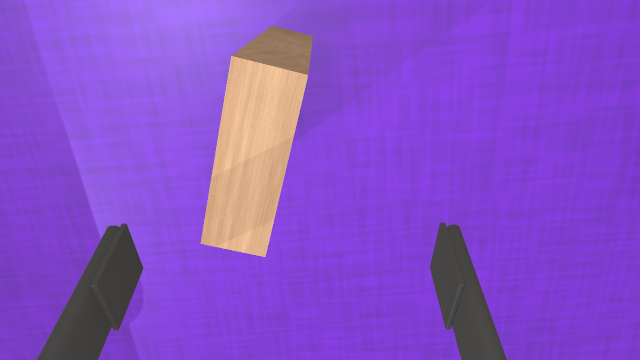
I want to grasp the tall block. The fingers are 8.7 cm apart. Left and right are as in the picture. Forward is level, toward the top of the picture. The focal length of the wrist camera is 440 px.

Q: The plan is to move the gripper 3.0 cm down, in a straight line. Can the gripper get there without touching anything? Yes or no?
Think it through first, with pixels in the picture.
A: Path of the gripper's tip: (285, 245) to (291, 200)
Height above the table: 9.1 cm to 6.1 cm
Nothing is in the way.
Answer: Yes

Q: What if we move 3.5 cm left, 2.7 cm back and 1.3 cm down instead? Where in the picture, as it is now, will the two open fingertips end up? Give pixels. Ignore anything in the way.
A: (60, 292) and (314, 291)

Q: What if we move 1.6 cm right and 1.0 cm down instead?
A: (200, 229) and (479, 229)

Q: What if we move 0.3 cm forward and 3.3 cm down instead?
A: (170, 189) and (414, 189)

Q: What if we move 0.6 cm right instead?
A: (156, 246) and (455, 245)

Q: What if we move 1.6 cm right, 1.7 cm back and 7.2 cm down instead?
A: (237, 192) and (427, 192)

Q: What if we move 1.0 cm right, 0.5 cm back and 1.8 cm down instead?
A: (188, 228) and (449, 227)
